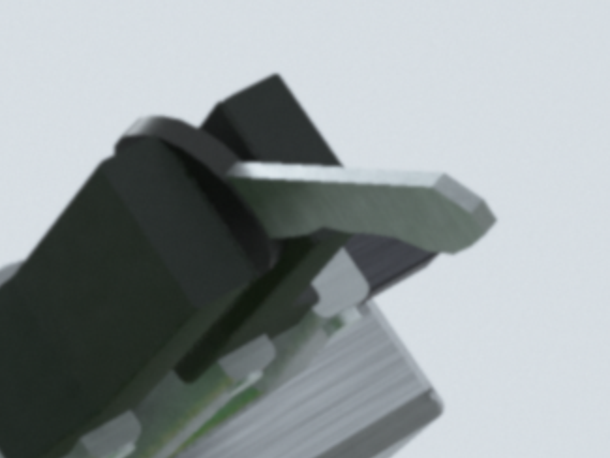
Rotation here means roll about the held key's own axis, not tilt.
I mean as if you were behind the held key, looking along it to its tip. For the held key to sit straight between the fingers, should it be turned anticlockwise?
yes
